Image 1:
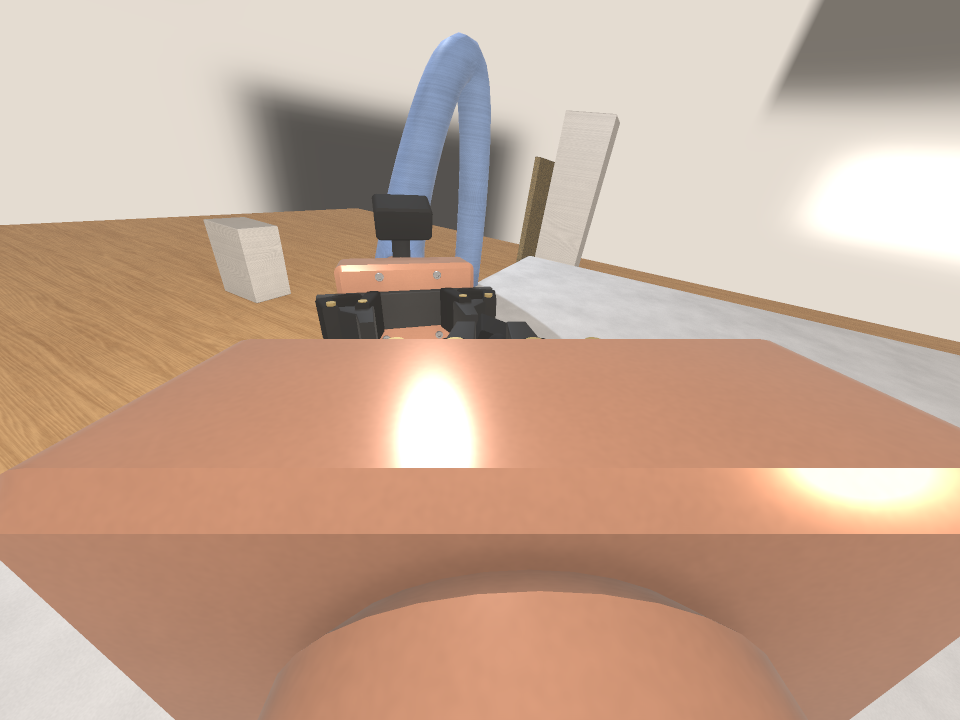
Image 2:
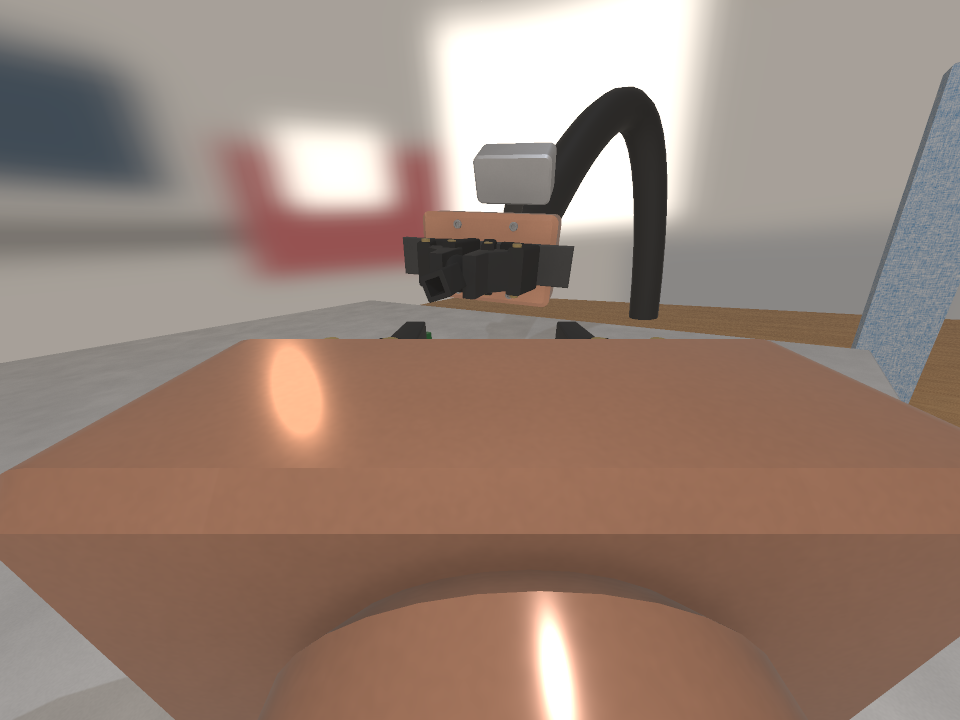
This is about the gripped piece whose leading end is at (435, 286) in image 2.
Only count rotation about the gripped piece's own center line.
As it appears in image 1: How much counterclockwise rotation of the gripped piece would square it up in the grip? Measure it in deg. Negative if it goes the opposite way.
22

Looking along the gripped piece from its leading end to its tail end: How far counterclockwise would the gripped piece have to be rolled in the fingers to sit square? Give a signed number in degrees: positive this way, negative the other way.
-22

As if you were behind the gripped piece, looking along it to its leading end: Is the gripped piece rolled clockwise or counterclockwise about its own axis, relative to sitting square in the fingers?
clockwise
